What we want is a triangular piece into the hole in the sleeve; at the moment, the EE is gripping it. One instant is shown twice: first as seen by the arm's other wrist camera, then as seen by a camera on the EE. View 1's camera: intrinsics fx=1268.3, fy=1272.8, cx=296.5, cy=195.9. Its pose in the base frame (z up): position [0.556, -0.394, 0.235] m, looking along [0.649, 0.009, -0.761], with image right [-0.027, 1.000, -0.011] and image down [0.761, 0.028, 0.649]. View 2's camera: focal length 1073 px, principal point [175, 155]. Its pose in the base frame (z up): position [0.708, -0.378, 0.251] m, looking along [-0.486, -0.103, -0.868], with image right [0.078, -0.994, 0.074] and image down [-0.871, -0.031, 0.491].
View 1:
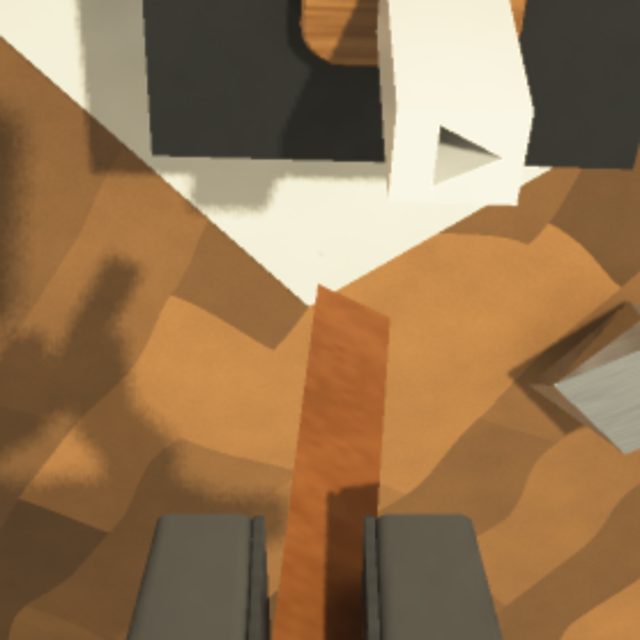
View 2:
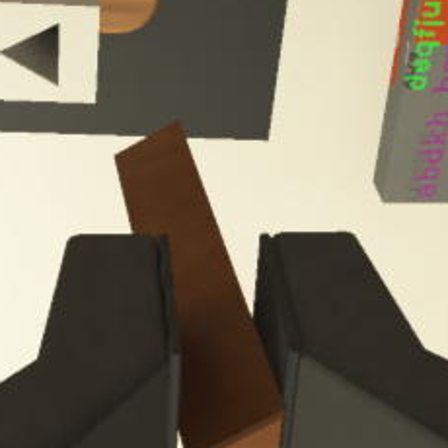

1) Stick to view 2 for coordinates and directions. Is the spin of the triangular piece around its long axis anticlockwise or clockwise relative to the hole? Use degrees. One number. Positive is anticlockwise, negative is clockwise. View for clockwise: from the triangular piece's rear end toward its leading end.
+2
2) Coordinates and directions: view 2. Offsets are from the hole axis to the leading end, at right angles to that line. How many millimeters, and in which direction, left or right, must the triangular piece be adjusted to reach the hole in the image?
14.1 mm, left
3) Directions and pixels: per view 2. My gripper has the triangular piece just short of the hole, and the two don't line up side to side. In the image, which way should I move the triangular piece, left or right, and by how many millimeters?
Left, 14.1 mm
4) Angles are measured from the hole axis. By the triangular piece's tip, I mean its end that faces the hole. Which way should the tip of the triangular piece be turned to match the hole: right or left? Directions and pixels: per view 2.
Right
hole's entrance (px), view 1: [458, 157]
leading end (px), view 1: [342, 312]
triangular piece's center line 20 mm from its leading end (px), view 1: [325, 471]
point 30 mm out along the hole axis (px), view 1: [484, 346]
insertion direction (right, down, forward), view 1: [0.01, -0.65, 0.76]
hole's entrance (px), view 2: [39, 53]
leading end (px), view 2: [155, 151]
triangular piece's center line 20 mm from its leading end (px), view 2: [186, 250]
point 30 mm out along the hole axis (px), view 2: [29, 165]
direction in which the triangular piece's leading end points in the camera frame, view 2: [-0.16, -0.49, 0.86]
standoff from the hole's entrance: 25.8 mm
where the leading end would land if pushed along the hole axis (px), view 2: [144, 58]
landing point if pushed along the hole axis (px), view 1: [338, 154]
